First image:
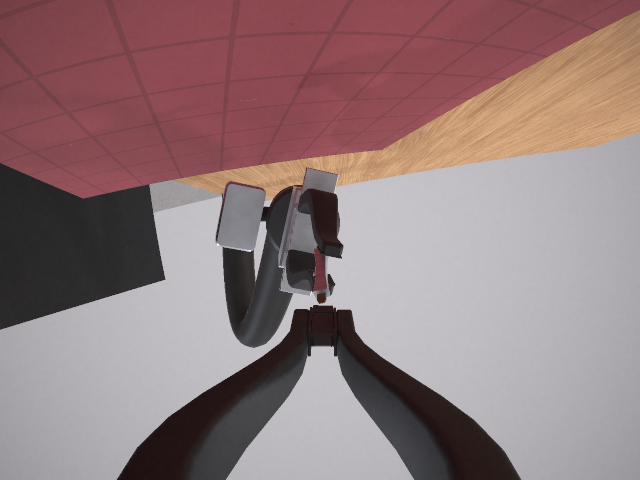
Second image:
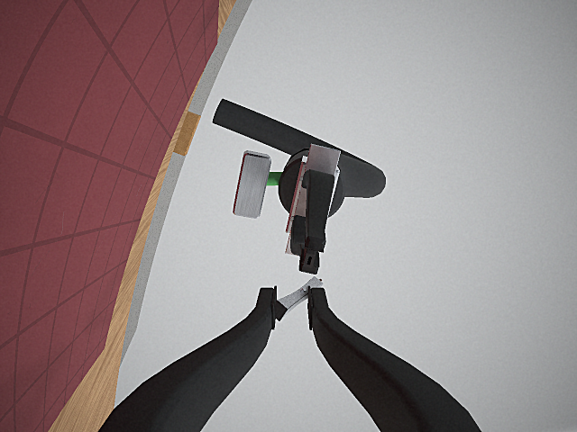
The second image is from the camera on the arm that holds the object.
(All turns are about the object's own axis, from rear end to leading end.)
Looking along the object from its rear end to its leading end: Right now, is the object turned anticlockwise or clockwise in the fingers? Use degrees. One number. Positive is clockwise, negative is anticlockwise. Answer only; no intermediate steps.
+31.2
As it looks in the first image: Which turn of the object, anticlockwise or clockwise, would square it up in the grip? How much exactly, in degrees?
Clockwise, 31.2 deg
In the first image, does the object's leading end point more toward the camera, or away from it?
Toward
